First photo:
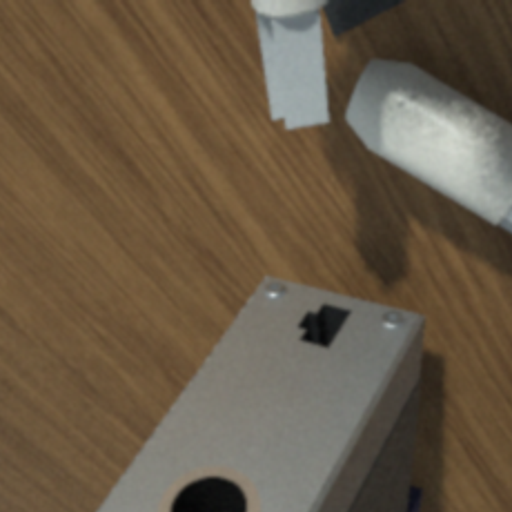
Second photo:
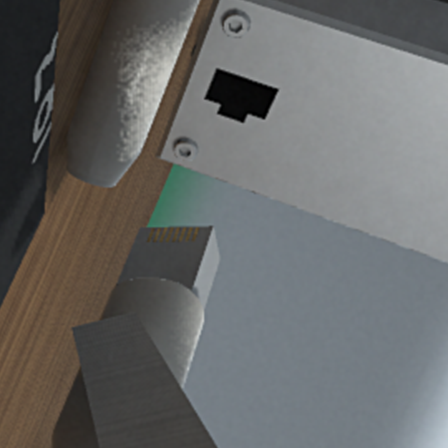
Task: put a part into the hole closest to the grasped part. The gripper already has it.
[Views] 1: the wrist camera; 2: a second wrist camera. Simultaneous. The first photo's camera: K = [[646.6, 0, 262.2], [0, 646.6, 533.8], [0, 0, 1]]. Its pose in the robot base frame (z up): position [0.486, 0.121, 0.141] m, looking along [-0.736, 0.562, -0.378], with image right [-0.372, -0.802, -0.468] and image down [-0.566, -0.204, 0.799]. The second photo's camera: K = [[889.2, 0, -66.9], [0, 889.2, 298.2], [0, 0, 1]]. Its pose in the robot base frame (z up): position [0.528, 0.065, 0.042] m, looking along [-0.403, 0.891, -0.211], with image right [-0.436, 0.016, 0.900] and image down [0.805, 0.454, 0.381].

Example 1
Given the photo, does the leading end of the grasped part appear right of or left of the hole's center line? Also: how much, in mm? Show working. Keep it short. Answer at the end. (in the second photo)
Tip at [180, 242], hole at [240, 94]
Gap along the axis ≈ 45.4 mm
Pushed straight in, it lands at [238, 98]
Its miss has a component of 0.4 px left
Scale that way ≈ 5.39 px/mm
Offset = 0.4 / 5.39 = 0.1 mm
So: left, 0.1 mm
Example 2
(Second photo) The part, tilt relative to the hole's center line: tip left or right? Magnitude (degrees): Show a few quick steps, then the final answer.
Tip at [180, 242]
20 mm back along its center line: [148, 329]
If it were straight, that would be at [145, 325]
The difference has a component of 3.4 px right
At about 7.09 px/mm, that's 3.4 / 7.09 = 0.5 mm
Its back end leans asin(0.5 / 20) = 1° that way, so its tip points left
So: left, 1°
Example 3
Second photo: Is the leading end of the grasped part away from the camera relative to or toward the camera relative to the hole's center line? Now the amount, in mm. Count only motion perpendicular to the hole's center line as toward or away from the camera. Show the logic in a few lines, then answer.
The second photo: tip at [180, 242], hole at [240, 94]
The first photo: tip at [306, 106], hole at [325, 325]
Let g be the gap along the axis, d the offset away from the second photo's camera, and s the offset to the right in the second photo
s ≈ -0.1 mm
In the second photo it looks 24.1 mm out along the axis: 0.51 g + 0.86 d = 24.1
In the first photo it looks 33.6 mm out along the axis: 0.73 g + 0.31 d - 0.61 s = 33.6
Solving: g = 45.5 mm, d = 1.0 mm
So: away, 1.0 mm
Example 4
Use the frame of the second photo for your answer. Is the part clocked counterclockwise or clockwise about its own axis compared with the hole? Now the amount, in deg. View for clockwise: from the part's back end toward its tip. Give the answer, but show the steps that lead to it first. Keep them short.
Across its tip, its midline runs from [144, 242] to [217, 241]
Matched to the hole, that would run from [145, 229] to [215, 255]
So it's rolled about 28° counterclockwise
So: counterclockwise, 28°
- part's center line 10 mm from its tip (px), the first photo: [298, 34]
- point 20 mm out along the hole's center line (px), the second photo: [217, 151]
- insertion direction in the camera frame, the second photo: [0.42, -0.65, 0.63]
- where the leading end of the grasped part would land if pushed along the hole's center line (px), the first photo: [321, 324]
